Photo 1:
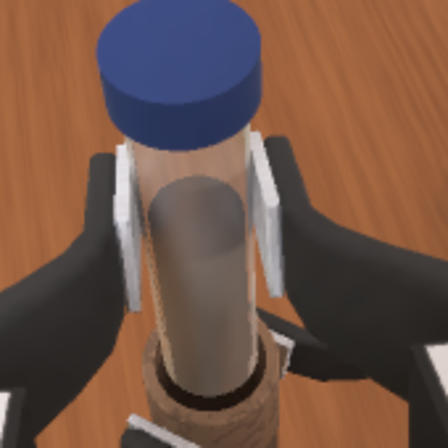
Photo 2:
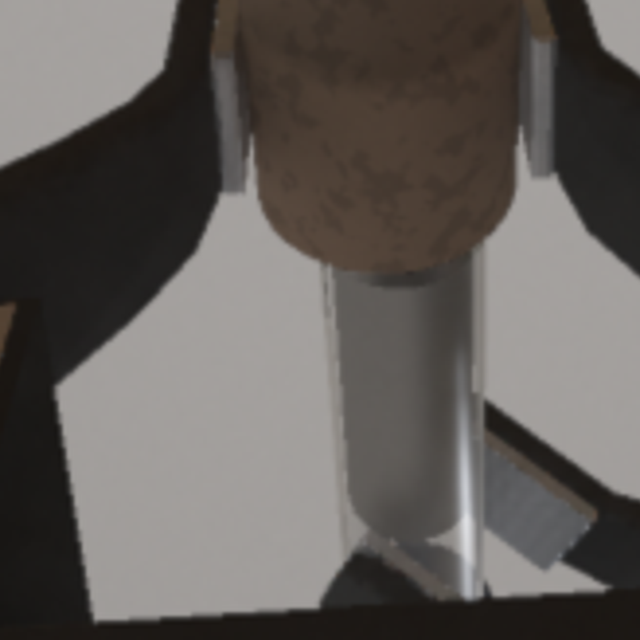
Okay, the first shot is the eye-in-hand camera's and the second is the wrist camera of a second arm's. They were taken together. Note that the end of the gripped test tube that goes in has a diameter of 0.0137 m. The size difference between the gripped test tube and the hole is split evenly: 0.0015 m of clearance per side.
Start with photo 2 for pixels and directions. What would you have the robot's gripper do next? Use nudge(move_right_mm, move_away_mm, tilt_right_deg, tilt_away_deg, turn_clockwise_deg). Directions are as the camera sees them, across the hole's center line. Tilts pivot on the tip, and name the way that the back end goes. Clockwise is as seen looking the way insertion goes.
nudge(-1.0, 0.7, 0, 0, 0)
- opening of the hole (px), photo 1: [210, 358]
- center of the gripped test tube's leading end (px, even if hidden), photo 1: [210, 355]
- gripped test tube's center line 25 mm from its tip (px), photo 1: [200, 256]
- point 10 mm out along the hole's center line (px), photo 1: [207, 323]
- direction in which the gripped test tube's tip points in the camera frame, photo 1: [0.05, 0.69, 0.72]
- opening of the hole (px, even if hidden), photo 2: [387, 180]
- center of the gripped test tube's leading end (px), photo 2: [401, 215]
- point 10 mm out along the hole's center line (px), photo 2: [390, 271]
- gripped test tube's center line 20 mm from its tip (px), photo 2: [406, 383]
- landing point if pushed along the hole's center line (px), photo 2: [400, 185]
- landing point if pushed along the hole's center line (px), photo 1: [211, 366]

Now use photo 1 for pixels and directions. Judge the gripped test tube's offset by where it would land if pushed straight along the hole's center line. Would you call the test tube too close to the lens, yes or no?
Yes

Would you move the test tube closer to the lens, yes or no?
No
